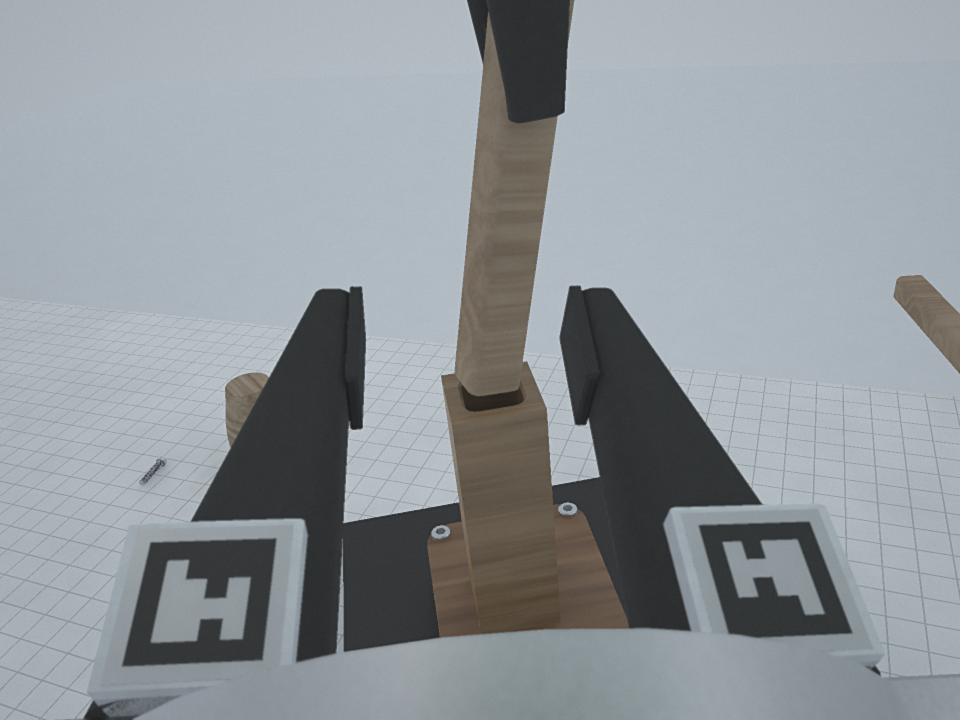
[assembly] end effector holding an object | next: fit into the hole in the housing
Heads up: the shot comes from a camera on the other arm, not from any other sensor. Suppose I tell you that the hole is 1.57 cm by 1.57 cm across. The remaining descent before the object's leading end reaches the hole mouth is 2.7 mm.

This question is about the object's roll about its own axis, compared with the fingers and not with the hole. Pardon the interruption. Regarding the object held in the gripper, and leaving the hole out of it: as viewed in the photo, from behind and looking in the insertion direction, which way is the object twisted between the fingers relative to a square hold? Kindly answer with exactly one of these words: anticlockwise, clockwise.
anticlockwise
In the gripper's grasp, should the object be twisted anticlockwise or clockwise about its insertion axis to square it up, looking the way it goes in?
Clockwise
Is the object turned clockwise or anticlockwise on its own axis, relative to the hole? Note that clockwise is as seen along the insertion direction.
Anticlockwise
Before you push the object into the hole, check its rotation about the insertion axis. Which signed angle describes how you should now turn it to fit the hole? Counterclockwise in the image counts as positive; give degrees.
-15°
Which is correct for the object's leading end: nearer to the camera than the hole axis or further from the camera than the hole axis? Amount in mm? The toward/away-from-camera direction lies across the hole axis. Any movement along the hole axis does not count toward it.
1.3 mm further
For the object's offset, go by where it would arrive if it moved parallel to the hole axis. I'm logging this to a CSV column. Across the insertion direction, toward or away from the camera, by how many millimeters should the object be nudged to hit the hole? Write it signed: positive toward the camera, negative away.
1.3
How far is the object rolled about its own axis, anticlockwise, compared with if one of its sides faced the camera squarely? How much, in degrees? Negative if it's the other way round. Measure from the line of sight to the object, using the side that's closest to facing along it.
28
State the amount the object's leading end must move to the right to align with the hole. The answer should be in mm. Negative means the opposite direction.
1.1
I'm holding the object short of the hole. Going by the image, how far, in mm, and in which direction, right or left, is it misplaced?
1.1 mm, left
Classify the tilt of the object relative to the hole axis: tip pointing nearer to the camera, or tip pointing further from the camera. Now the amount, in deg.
1° nearer
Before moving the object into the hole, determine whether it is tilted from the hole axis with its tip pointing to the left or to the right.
Left
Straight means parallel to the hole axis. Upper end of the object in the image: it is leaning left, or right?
right
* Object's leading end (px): (486, 380)
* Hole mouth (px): (491, 391)
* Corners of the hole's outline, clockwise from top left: (458, 381), (514, 371), (526, 402), (466, 412)
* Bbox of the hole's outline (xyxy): [458, 371, 526, 412]
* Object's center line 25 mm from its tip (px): (496, 295)
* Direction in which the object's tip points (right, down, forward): [-0.10, 0.87, 0.49]
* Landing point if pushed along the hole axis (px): (487, 389)
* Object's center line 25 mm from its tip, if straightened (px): (477, 296)
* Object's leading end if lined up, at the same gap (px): (490, 382)
